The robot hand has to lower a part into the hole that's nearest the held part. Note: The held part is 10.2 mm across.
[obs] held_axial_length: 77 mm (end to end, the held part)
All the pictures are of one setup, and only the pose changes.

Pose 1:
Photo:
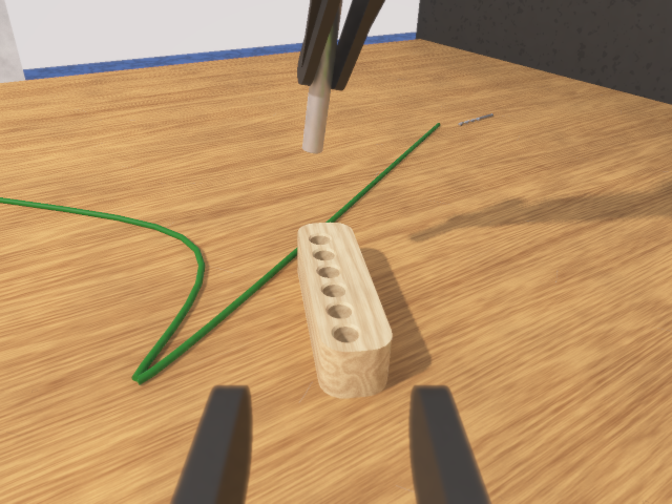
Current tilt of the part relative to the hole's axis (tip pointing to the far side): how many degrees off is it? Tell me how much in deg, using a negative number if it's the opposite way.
-2
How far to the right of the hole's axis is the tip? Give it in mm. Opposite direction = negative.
-4.9
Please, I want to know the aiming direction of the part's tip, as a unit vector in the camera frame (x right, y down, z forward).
[-0.13, 0.86, 0.50]

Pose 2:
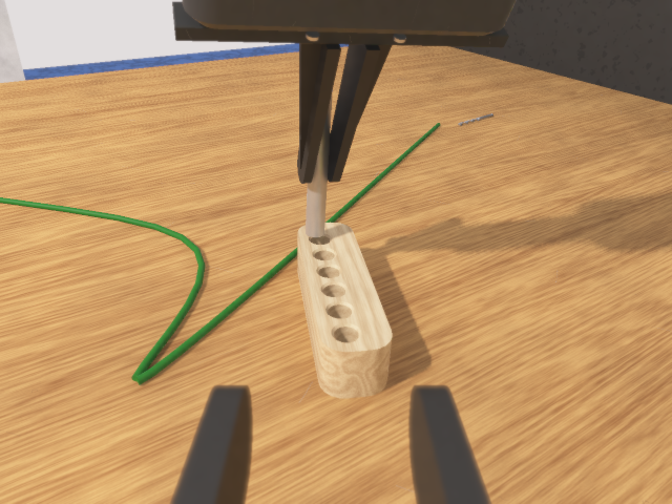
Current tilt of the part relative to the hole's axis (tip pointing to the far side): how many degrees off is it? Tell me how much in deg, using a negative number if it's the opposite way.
-3
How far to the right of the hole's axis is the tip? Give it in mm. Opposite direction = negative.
-3.0
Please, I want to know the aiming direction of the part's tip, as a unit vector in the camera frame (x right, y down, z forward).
[-0.06, 0.87, 0.49]
